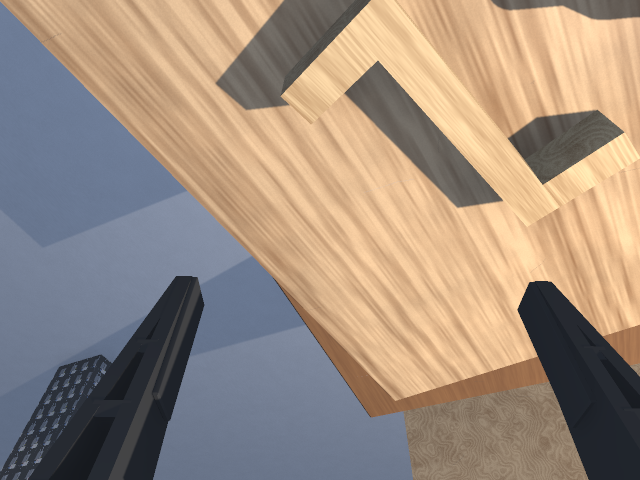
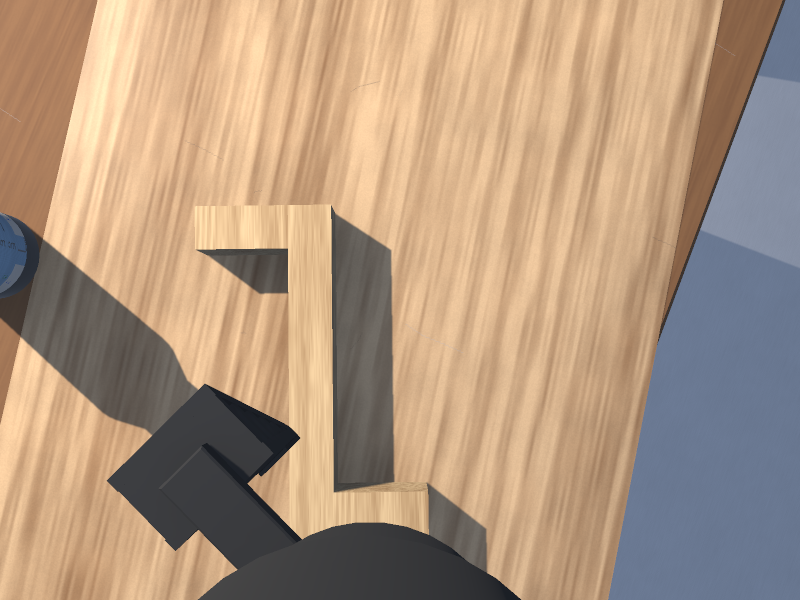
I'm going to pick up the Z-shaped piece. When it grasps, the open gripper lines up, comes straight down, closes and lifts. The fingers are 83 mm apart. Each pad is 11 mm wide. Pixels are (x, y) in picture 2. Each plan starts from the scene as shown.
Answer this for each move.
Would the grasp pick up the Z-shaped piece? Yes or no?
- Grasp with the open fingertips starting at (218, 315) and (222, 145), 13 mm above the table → Yes
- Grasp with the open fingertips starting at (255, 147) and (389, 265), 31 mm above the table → No
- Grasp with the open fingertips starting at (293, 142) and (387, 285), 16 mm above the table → No
